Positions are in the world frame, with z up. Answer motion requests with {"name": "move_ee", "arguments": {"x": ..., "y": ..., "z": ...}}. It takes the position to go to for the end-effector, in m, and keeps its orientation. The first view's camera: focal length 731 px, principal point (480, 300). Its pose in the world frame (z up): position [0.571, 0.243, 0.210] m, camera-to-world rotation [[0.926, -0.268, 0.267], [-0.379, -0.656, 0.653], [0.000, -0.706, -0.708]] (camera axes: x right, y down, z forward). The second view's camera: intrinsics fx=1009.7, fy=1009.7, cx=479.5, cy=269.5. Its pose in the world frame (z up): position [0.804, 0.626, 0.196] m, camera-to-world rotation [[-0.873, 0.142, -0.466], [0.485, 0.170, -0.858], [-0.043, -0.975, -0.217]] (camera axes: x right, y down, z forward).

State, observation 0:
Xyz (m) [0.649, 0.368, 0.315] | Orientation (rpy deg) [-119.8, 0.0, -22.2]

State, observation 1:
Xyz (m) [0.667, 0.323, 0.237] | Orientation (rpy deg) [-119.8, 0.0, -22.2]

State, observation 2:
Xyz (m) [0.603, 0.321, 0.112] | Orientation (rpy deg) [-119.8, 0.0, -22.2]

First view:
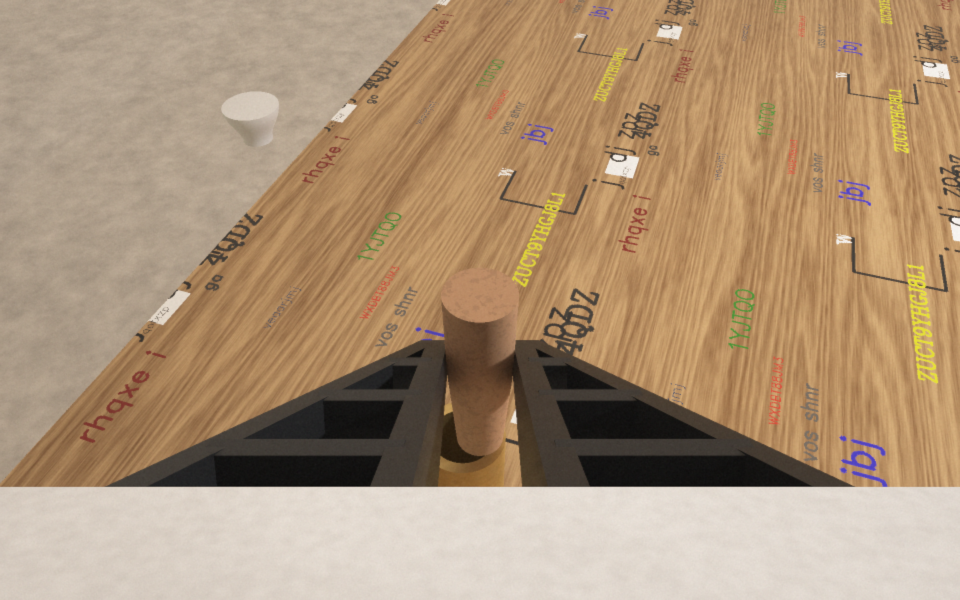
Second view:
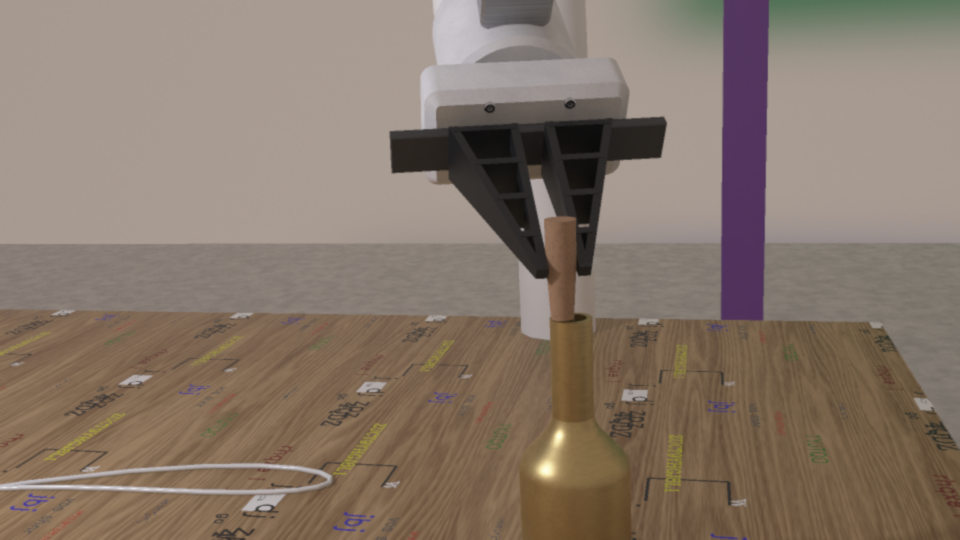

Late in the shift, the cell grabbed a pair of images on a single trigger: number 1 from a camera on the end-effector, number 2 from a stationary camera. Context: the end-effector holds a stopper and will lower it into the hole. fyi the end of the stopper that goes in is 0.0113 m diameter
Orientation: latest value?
[-119.8, 0.0, -22.2]
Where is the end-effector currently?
[0.603, 0.321, 0.112]
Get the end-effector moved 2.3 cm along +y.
{"name": "move_ee", "arguments": {"x": 0.603, "y": 0.344, "z": 0.112}}
